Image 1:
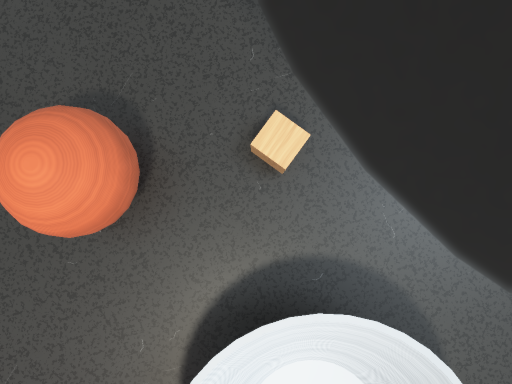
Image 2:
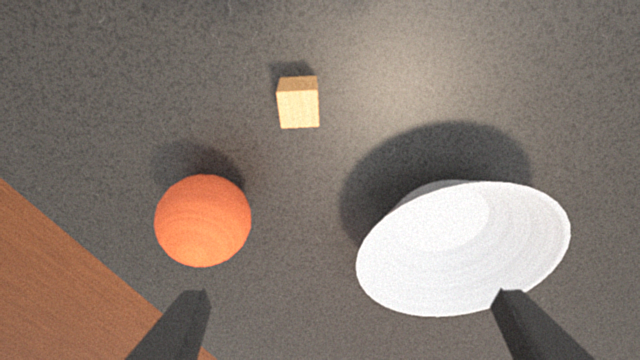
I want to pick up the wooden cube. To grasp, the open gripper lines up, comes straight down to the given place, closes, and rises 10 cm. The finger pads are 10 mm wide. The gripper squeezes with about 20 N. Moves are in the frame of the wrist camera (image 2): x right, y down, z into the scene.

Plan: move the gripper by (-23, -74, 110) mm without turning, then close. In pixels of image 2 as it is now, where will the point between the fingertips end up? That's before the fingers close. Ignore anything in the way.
(299, 121)

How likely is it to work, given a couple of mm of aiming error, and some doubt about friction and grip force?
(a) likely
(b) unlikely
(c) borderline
c
